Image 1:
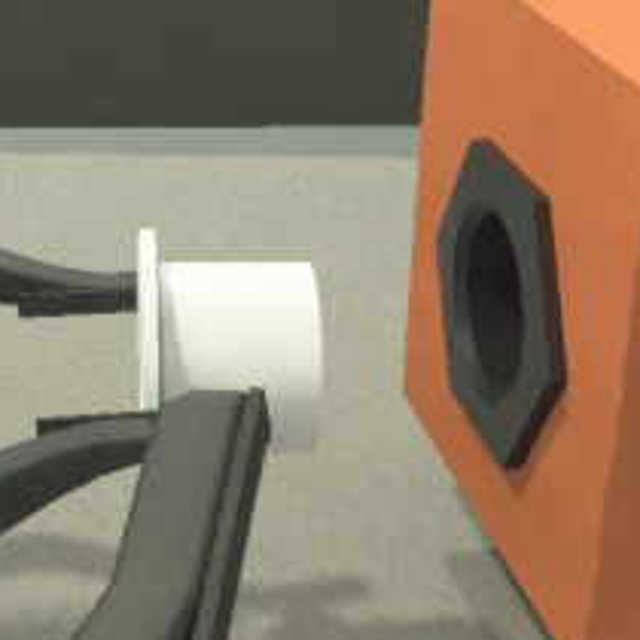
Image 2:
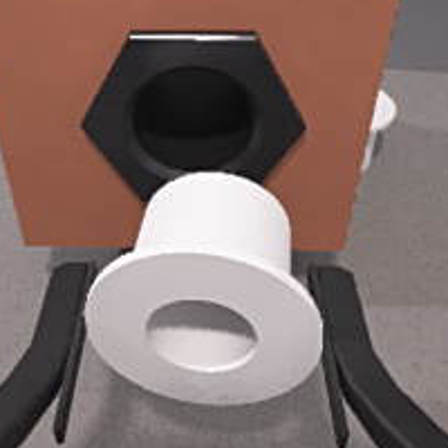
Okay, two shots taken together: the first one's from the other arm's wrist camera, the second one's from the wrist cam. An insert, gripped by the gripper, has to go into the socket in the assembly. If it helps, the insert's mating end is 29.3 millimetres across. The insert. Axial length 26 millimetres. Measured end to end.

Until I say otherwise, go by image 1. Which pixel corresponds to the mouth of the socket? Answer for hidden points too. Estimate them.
(485, 303)

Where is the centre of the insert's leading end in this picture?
(308, 357)

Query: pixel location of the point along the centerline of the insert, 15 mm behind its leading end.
(211, 359)

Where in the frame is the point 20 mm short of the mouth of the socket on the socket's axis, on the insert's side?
(366, 312)

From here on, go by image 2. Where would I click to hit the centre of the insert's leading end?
(216, 231)

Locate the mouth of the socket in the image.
(193, 128)

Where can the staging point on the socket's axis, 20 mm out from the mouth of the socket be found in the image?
(191, 181)

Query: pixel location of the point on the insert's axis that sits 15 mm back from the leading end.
(208, 287)

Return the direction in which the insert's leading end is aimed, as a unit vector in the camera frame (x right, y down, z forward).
[0.13, -0.59, 0.79]

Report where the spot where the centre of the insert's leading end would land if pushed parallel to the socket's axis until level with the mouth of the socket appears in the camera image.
(214, 144)

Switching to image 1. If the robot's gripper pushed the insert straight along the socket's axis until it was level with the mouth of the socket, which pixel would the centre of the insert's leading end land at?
(494, 342)

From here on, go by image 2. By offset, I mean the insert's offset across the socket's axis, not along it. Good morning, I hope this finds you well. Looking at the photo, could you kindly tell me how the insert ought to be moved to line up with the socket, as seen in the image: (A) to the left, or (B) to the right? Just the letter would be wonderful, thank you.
A

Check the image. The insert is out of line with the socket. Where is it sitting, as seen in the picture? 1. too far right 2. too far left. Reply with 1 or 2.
1

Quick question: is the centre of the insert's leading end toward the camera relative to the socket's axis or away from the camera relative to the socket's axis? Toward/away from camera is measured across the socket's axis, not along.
Away

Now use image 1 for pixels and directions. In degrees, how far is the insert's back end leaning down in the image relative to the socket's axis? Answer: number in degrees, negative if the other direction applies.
-3

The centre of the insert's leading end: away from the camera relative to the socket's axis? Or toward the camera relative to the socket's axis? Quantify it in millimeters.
Toward, 3 mm

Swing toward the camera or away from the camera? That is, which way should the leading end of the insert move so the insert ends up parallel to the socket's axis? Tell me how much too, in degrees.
Away, 6°

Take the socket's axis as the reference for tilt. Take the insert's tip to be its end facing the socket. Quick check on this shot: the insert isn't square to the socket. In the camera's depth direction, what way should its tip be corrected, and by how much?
Away from the camera, 6°
